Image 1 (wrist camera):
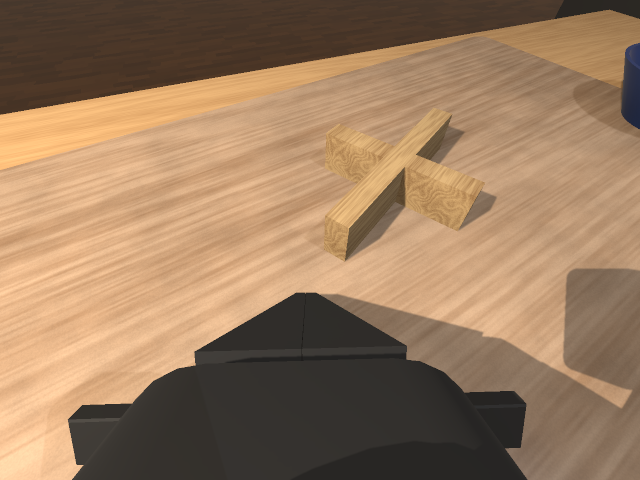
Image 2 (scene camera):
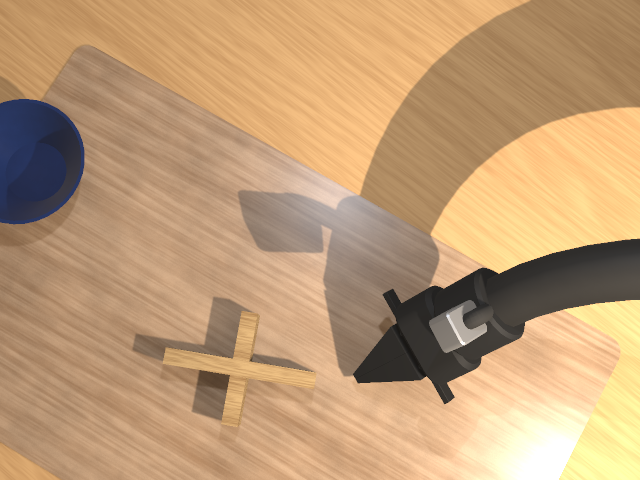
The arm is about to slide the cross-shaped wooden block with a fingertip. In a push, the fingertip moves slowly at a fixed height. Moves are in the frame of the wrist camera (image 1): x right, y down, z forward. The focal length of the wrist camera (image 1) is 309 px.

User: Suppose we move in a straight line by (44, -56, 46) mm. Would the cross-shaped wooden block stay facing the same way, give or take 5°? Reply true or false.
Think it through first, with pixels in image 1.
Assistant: The push goes from (306, 305) to (375, 206).
In image 1, it goes mostly up.
The center of mass is at (394, 174). Projected to the push's height, it's at (393, 180).
The push's line passes through the center of mass.
Pushing up, through the center of mass, slides it with almost no turn.
Answer: true
